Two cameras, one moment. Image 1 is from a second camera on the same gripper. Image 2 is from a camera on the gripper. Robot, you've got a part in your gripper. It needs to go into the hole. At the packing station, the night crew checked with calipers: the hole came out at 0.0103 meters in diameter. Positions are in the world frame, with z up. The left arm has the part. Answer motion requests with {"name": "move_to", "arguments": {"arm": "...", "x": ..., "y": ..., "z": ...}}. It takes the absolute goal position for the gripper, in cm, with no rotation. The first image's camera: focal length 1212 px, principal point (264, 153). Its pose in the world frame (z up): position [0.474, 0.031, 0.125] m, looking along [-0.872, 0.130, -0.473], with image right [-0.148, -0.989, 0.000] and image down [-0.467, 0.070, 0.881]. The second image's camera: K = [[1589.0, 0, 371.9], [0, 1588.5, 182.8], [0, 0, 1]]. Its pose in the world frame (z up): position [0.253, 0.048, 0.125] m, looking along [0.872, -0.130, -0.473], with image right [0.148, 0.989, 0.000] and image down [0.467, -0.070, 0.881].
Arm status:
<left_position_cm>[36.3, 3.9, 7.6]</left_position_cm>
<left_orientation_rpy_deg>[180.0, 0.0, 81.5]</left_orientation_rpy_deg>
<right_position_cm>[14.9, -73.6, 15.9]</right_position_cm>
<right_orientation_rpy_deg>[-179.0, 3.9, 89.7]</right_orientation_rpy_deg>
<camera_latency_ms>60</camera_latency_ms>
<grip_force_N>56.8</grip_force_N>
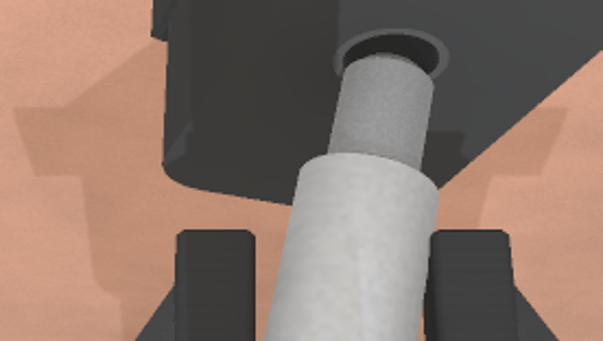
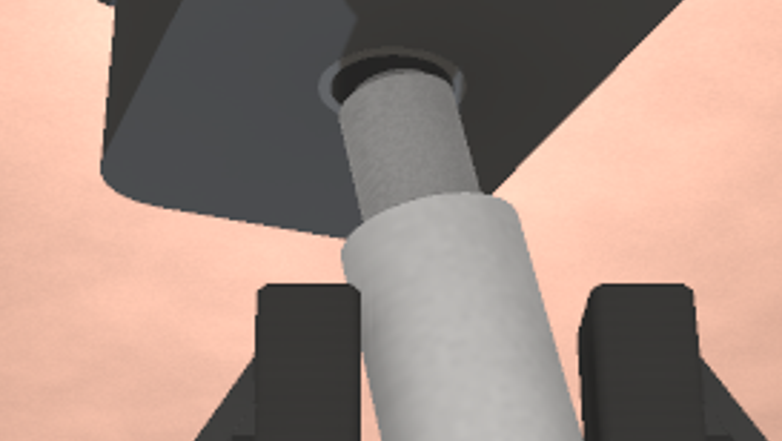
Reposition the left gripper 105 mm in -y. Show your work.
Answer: Now at [36.3, 3.9, 7.6]
Move by [0.0, -10.5, 0.0]
x: 36.3 + 0.0 = 36.3
y: 3.9 - 10.5 = -6.6
z: 7.6 + 0.0 = 7.6
Answer: {"name": "move_to", "arguments": {"arm": "left", "x": 36.3, "y": -6.6, "z": 7.6}}
